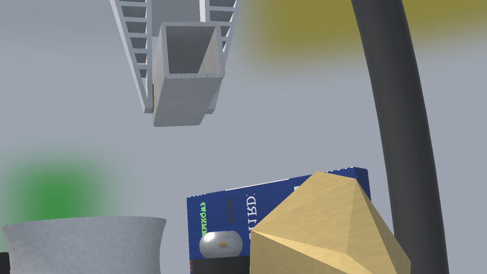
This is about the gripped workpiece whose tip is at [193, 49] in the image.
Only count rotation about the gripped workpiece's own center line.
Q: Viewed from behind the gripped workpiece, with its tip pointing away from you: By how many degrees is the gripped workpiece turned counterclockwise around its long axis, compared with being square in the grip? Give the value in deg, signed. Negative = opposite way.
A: -2.7
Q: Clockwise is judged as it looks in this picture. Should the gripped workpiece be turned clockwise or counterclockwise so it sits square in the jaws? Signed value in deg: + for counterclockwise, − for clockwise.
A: -2.7
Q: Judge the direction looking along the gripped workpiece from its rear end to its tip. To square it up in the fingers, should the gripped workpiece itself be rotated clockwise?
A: no
